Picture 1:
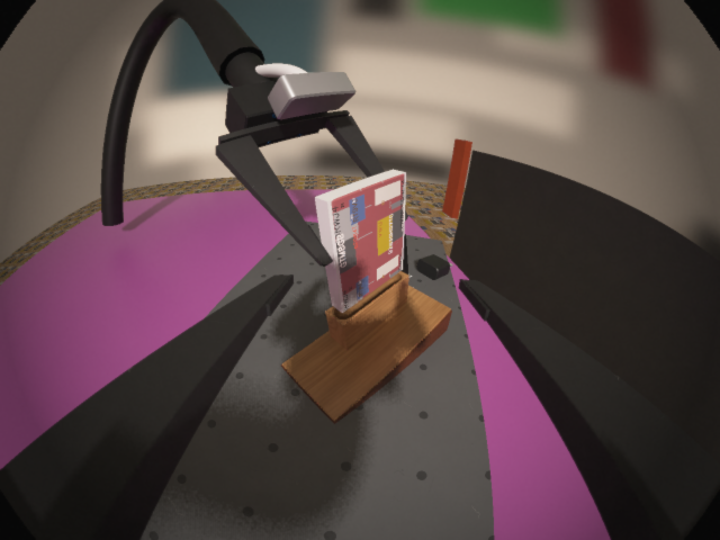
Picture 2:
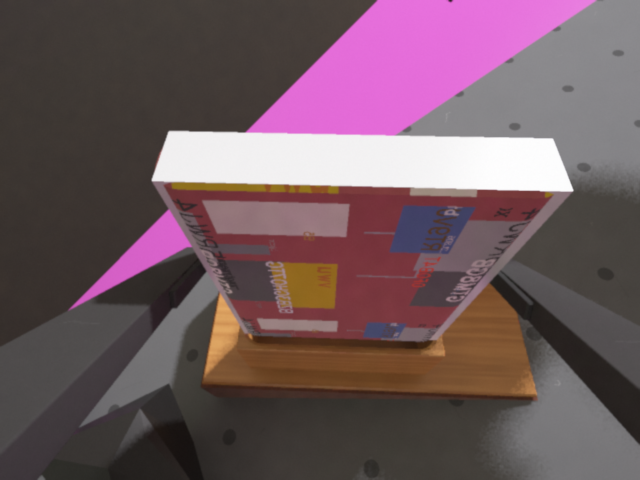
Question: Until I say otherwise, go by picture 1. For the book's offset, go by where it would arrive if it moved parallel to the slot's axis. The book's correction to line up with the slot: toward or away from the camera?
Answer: Toward
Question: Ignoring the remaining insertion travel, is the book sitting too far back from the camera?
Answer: Yes.
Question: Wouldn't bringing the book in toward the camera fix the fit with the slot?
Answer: Yes
